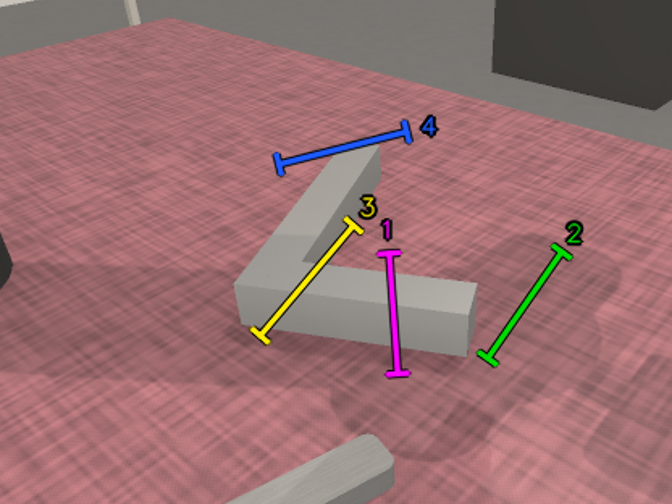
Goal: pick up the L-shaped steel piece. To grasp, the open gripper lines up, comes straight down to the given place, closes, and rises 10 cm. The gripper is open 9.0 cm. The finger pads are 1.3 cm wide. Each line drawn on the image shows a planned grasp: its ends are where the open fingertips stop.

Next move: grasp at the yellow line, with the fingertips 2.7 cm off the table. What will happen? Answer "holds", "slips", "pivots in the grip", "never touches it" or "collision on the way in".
never touches it
